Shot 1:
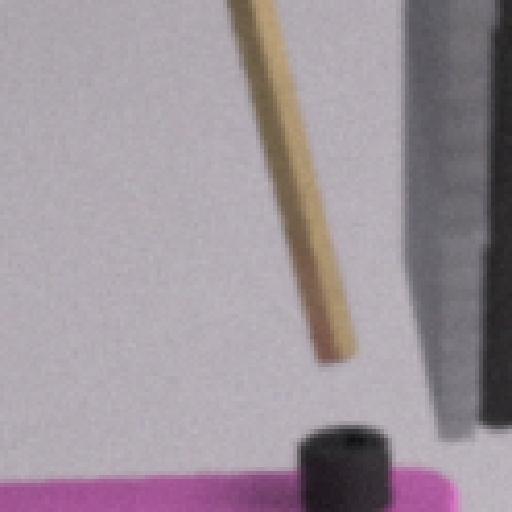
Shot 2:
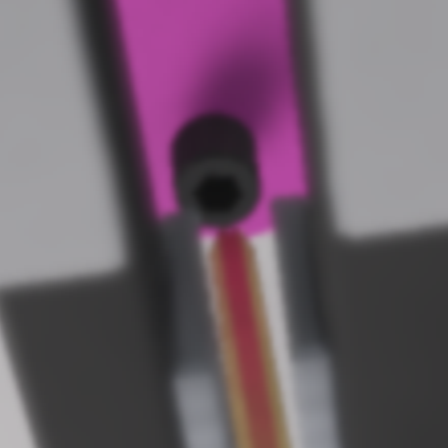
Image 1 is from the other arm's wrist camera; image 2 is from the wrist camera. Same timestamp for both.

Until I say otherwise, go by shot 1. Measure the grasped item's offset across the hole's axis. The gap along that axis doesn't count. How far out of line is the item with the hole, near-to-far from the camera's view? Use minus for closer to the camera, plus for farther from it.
+1 mm

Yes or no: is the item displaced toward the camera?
No

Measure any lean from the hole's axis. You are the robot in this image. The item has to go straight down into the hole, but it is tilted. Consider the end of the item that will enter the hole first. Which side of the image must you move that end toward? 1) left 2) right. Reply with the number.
1

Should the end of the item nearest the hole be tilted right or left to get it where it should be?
left

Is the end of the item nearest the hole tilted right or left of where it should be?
right
